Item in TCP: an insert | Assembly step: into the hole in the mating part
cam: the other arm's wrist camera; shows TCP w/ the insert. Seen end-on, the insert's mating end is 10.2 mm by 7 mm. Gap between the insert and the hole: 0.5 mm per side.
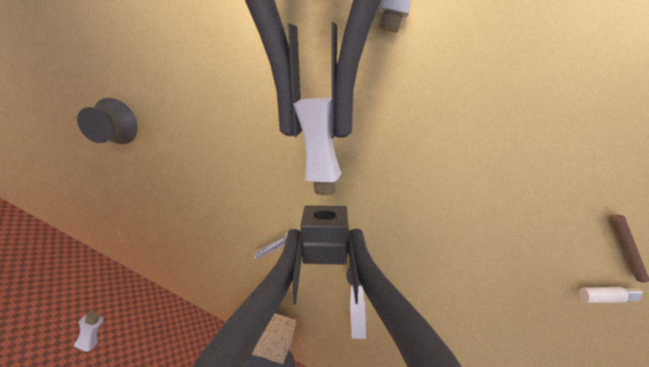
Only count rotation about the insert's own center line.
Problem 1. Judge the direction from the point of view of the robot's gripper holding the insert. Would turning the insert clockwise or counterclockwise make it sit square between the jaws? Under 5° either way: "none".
Counterclockwise
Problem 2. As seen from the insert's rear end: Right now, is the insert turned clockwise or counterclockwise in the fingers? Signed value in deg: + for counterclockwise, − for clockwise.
-10
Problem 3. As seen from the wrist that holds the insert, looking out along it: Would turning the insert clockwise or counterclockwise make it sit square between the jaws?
Counterclockwise
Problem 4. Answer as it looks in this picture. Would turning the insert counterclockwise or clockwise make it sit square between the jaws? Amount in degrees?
Counterclockwise, 10°
